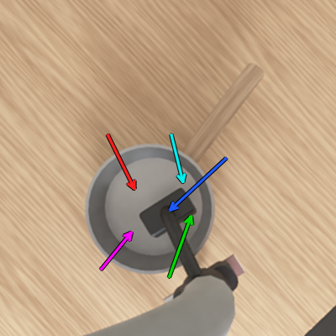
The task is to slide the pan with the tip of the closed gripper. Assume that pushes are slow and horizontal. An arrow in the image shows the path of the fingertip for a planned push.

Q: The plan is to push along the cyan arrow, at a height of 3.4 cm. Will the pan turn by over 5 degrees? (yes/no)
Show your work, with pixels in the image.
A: The push goes from (171, 134) to (182, 181).
In the image, it goes mostly down.
The center of mass is at (156, 201).
The push's line passes right of the center of mass.
Pushing down, right of the center of mass, turns it clockwise.
Answer: yes
